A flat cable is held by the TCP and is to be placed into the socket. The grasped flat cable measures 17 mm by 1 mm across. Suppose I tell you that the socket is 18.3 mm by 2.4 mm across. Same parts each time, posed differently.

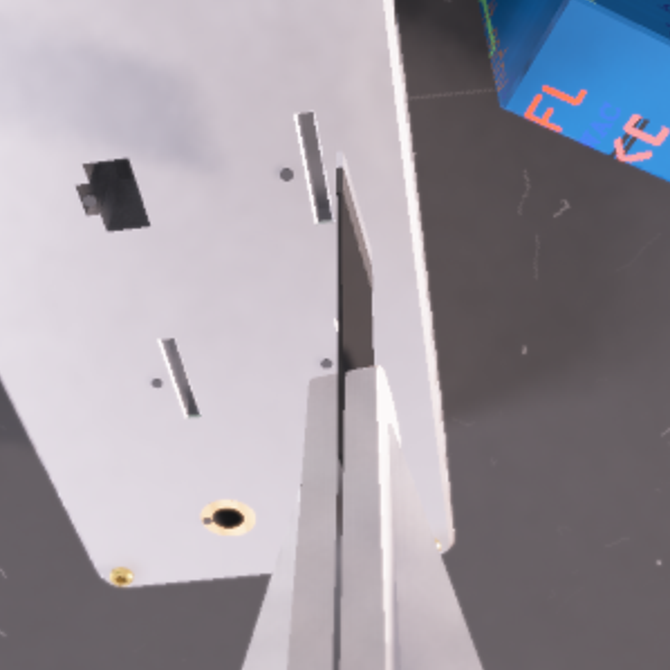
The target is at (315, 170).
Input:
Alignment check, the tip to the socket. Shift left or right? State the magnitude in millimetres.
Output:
5.7 mm left
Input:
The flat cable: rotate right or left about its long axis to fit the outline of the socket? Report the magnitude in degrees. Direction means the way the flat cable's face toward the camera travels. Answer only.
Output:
6 degrees right
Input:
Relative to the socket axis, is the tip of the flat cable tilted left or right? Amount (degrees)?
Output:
0 degrees
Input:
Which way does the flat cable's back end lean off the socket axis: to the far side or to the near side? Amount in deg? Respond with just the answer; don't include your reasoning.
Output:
0 degrees
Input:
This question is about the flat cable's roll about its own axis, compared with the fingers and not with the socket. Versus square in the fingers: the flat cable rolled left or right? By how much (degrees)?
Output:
0 degrees
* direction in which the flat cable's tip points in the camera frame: [-0.01, -0.73, 0.68]

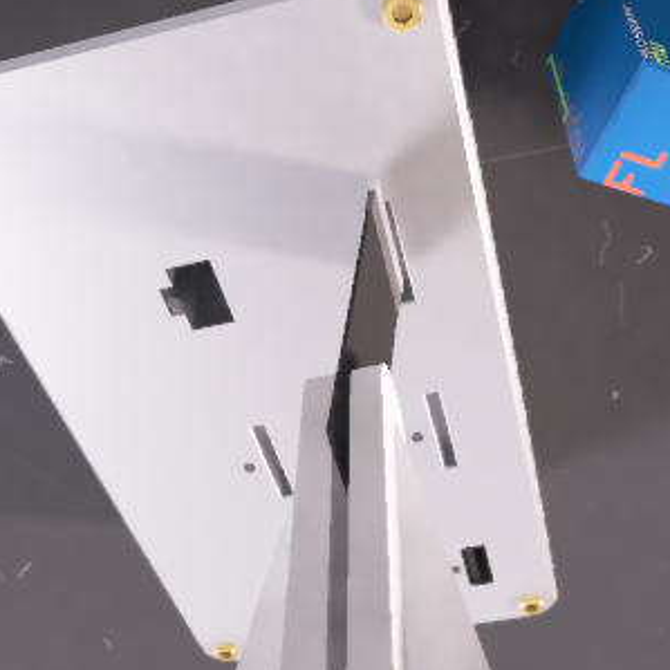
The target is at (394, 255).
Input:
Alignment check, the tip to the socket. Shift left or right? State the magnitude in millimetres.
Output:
0.9 mm right
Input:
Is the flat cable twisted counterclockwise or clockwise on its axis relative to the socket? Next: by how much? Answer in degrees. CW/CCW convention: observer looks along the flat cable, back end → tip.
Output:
0 degrees
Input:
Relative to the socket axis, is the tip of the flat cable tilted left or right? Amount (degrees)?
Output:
5 degrees right
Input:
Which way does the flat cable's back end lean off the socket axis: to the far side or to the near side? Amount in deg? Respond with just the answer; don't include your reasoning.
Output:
6 degrees to the near side
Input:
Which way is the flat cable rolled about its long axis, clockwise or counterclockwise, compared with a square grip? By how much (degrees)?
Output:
0 degrees
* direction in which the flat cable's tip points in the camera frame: [0.09, -0.65, 0.76]

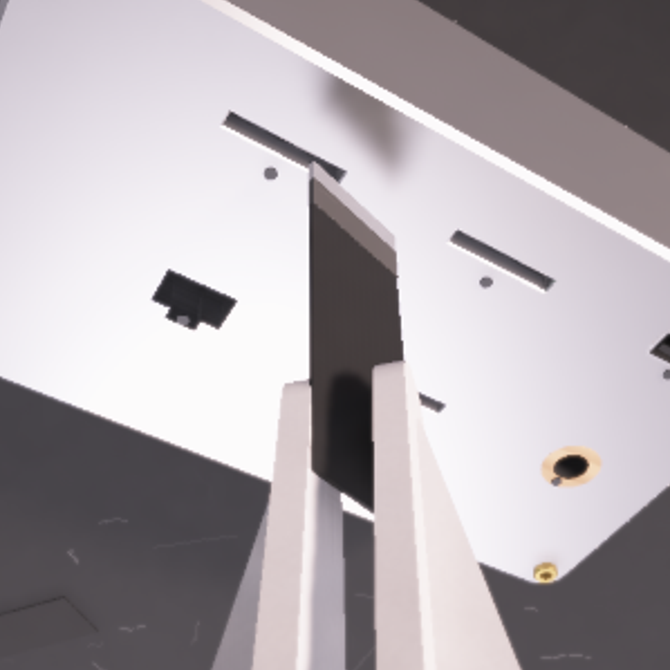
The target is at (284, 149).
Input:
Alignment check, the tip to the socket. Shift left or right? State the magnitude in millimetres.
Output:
9.8 mm left
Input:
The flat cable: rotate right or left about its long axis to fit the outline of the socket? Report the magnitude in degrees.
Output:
17 degrees left
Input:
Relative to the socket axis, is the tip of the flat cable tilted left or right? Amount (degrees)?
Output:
1 degree left
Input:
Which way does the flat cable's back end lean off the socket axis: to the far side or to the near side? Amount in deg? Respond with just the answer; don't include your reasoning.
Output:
1 degree to the far side
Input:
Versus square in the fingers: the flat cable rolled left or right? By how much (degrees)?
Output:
29 degrees left
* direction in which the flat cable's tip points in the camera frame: [-0.03, -0.73, 0.68]

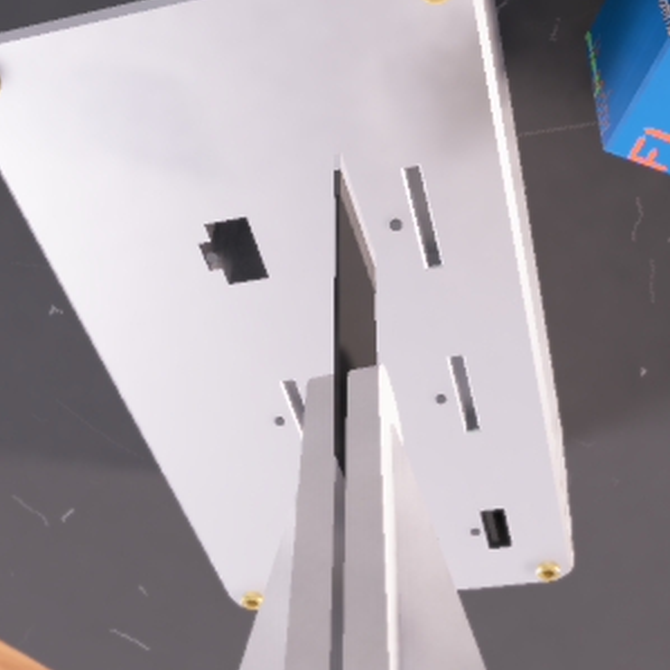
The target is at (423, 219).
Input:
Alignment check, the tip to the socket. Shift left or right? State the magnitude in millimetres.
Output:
10.2 mm right
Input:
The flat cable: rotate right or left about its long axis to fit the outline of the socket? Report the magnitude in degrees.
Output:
3 degrees right
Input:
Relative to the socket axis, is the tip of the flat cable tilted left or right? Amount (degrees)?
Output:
4 degrees left
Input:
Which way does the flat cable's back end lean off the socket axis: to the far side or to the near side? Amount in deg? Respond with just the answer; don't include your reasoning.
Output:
1 degree to the near side
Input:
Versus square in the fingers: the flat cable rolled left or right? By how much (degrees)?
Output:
3 degrees left
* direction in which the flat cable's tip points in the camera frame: [-0.01, -0.72, 0.69]

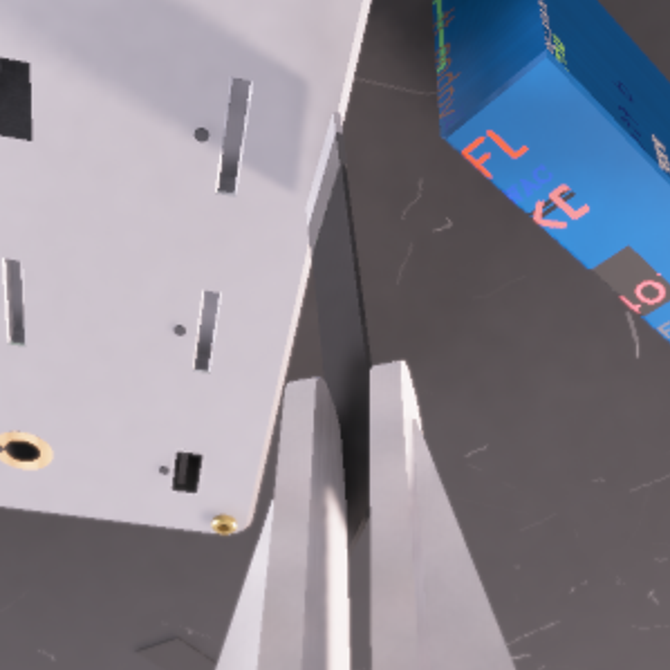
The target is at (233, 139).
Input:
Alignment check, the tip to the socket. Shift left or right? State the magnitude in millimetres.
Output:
12.4 mm left
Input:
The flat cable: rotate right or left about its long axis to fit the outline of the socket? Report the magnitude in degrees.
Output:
2 degrees left
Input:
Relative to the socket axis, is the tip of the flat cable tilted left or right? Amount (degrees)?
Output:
7 degrees left
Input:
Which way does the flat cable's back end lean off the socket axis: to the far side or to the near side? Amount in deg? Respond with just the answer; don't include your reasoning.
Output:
4 degrees to the far side
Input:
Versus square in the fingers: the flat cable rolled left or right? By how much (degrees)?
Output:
28 degrees right
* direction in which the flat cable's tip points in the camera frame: [-0.09, -0.84, 0.54]

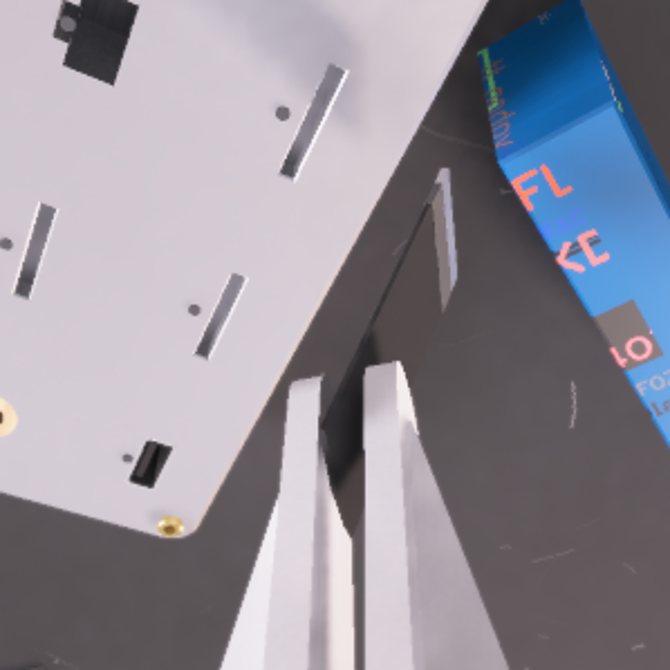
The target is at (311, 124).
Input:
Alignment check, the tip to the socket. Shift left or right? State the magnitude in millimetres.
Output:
19.0 mm left
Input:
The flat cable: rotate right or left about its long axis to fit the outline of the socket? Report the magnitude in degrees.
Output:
33 degrees right
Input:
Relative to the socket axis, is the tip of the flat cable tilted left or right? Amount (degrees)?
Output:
16 degrees right
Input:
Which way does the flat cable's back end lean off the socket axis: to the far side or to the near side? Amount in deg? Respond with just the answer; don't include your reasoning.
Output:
5 degrees to the near side
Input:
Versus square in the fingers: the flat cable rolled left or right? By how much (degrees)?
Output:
6 degrees right
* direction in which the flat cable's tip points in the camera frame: [0.27, -0.65, 0.71]
